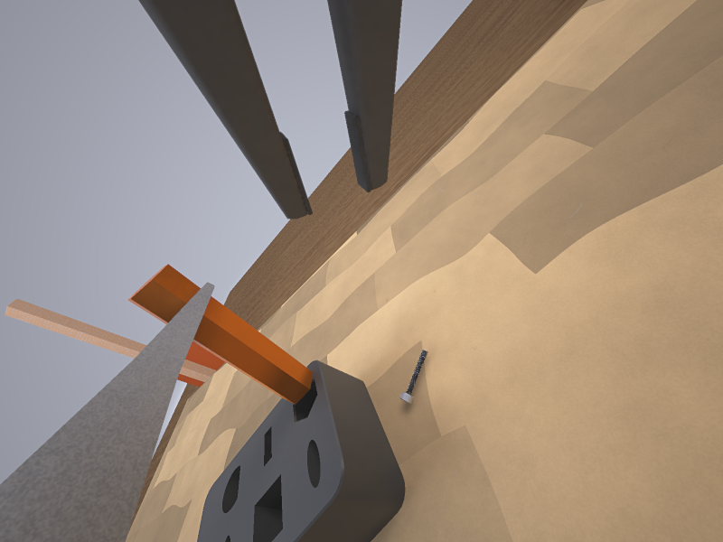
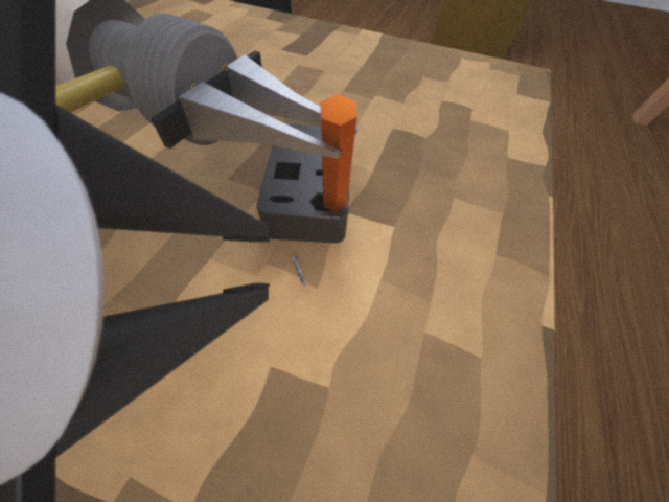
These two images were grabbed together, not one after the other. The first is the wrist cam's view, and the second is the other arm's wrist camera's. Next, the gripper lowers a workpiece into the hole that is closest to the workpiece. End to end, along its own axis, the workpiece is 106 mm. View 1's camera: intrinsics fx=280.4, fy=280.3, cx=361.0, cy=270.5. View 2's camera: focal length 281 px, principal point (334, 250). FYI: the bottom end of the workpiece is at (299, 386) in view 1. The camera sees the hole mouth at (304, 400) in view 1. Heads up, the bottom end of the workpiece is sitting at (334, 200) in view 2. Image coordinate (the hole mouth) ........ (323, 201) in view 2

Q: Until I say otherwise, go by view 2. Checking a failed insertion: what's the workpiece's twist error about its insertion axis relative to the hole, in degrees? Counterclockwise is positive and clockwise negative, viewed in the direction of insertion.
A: -22°
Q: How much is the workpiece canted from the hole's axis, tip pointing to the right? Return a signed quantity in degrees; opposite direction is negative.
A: 1
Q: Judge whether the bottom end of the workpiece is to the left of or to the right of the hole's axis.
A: right
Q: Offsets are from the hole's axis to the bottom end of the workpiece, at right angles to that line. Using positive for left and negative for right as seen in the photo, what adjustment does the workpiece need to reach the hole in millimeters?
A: +11 mm
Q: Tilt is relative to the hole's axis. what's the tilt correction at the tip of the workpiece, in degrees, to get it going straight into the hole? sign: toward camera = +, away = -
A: +13°
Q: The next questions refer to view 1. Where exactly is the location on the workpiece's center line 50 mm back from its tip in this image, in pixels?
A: (239, 344)
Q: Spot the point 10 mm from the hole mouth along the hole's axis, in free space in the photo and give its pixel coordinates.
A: (291, 395)
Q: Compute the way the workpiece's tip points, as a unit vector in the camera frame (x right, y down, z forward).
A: [0.58, 0.66, 0.47]
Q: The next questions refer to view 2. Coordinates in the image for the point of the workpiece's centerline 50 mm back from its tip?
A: (336, 167)
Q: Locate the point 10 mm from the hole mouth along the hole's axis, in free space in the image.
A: (323, 194)
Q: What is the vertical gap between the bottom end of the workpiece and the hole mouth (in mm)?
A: 3 mm
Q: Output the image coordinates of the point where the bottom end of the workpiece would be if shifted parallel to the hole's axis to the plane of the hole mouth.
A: (334, 202)
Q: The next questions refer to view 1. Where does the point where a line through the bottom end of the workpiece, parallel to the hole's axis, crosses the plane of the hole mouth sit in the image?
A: (302, 387)
